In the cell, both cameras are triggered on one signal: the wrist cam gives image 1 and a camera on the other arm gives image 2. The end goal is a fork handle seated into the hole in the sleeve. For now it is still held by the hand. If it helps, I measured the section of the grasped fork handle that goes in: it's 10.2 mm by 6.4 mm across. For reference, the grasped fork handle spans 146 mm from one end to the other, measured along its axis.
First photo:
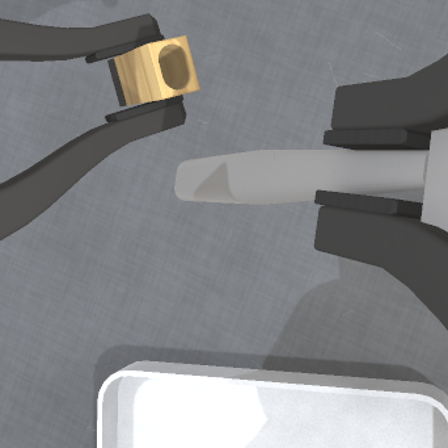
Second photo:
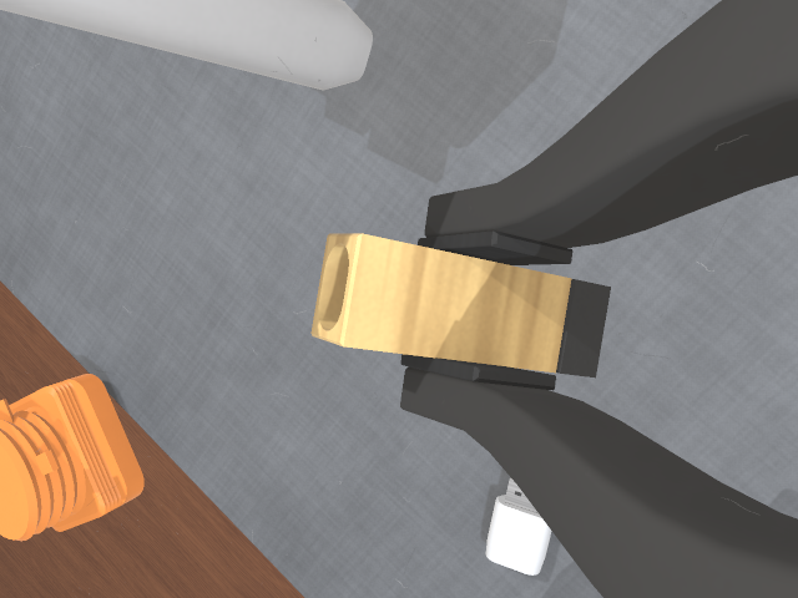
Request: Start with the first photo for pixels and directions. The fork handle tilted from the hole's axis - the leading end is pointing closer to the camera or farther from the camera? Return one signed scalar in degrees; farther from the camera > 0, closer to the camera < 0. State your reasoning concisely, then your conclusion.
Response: If it were straight, the fork handle would be seen about 19° from end-on
It's seen about 16° from end-on
Its back end leans 19 - 16 = 3° closer to the camera, so its leading end points farther from the camera
=> 3
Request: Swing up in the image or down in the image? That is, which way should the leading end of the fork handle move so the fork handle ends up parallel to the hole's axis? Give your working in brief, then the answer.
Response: Leading end at (183, 180)
50 mm back along its center line: (255, 177)
If it were straight, that would be at (267, 192)
The difference has a component of 16.2 px up in the image
At about 5.2 px/mm, that's 16.2 / 5.2 = 3.1 mm
Its back end leans asin(3.1 / 50) = 4° that way, so its leading end points down in the image
=> Up
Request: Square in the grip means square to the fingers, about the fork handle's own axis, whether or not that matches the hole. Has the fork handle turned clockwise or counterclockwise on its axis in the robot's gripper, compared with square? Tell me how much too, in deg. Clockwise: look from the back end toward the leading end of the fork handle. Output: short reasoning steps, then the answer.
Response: Across its leading end, its midline runs from (181, 192) to (185, 168)
Square in the fingers, that would run from (182, 192) to (185, 168)
So it's rolled about 1° clockwise
=> Clockwise, 1 degree
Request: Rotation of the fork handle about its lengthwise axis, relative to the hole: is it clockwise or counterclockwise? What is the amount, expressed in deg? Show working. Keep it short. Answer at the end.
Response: Across its leading end, its midline runs from (181, 192) to (185, 168)
Matched to the hole, that would run from (187, 192) to (180, 169)
So it's rolled about 26° clockwise
=> Clockwise, 26 degrees
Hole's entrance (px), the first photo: (175, 67)
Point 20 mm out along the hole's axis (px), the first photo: (202, 59)
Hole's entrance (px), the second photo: (333, 286)
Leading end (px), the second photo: (362, 55)
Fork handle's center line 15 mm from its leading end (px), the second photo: (241, 20)
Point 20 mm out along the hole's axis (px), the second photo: (179, 261)
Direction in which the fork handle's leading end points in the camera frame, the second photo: [0.86, 0.07, 0.51]
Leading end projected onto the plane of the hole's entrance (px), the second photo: (393, 66)
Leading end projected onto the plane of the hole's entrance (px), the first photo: (178, 179)
